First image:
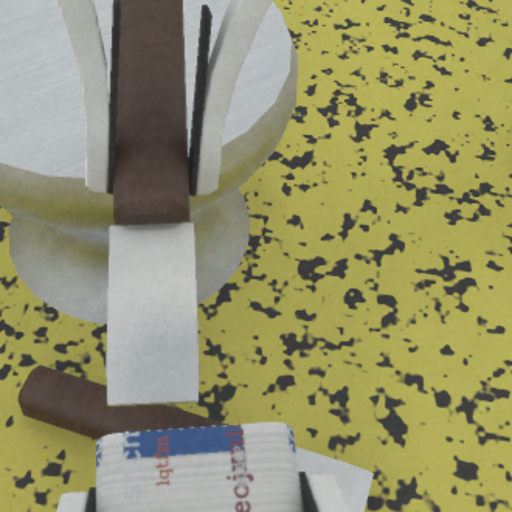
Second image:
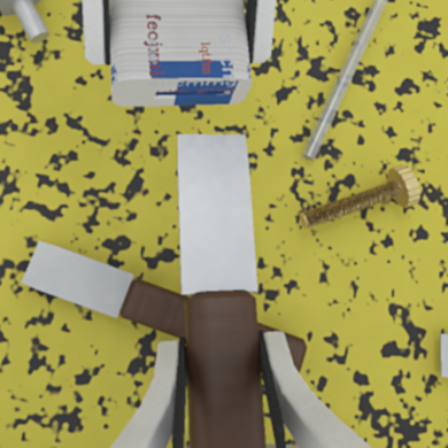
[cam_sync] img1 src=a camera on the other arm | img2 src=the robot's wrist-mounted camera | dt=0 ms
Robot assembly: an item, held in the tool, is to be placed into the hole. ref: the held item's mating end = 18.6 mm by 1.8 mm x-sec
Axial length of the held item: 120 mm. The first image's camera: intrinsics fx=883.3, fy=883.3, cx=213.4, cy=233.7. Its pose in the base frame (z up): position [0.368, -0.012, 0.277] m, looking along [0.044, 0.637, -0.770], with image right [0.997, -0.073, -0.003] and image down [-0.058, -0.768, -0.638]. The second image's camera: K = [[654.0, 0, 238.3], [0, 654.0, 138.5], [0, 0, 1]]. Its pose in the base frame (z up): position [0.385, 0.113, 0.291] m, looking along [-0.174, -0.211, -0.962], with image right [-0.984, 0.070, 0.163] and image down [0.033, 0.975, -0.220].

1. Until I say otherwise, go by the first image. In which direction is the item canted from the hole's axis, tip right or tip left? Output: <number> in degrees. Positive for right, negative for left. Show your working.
Tip at (153, 403)
50 mm back along its center line: (151, 194)
If it were straight, that would be at (145, 198)
The difference has a component of 6.5 px right
At about 4.41 px/mm, that's 6.5 / 4.41 = 1.5 mm
Its tail end leans asin(1.5 / 50) = 2° that way, so its tip points left
Answer: -2
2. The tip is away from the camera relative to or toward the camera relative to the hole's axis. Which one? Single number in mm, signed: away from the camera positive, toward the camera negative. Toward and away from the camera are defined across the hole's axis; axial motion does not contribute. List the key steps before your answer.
The first image: tip at (153, 403), hole at (176, 449)
The second image: tip at (211, 135), hole at (194, 94)
Let g be the gap along the axis, d the offset away from the first image's camera, and s the offset to the right in the first image
s ≈ -4.2 mm
In the first image it looks 9.1 mm out along the axis: 0.94 g - 0.34 d = 9.1
In the second image it looks 11.1 mm out along the axis: 0.93 g + 0.38 d - 0.04 s = 11.1
Solving: g = 10.7 mm, d = 2.7 mm
Answer: 2.7
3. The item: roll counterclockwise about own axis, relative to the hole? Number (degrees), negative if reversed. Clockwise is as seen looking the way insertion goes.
-1
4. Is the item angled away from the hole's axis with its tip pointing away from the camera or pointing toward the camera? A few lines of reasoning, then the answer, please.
Tip at (153, 403)
50 mm back along its center line: (151, 194)
If it were straight, that would be at (145, 198)
The difference has a component of 4.1 px toward the camera
At about 2.6 px/mm, that's 4.1 / 2.6 = 1.6 mm
Its tail end leans asin(1.6 / 50) = 2° that way, so its tip points away from the camera
Answer: away
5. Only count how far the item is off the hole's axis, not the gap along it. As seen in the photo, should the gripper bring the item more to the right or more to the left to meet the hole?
It should bring it more to the right.
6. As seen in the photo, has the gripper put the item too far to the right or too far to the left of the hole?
It has put it too far to the left.
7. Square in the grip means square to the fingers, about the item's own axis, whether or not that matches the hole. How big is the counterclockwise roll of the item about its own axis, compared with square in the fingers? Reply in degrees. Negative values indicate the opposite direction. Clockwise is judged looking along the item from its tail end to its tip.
-9
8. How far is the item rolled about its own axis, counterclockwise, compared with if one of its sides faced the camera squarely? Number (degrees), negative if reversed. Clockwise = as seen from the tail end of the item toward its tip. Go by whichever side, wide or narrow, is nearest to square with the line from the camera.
-4
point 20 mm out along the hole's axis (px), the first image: (172, 353)
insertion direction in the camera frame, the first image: [0.07, 0.83, -0.55]
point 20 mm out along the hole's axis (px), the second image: (199, 166)
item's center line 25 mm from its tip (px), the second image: (216, 227)
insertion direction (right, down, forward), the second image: [-0.09, -0.95, 0.31]
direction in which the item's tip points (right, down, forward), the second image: [-0.06, -0.94, 0.35]
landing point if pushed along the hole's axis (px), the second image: (208, 98)
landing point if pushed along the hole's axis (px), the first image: (155, 456)
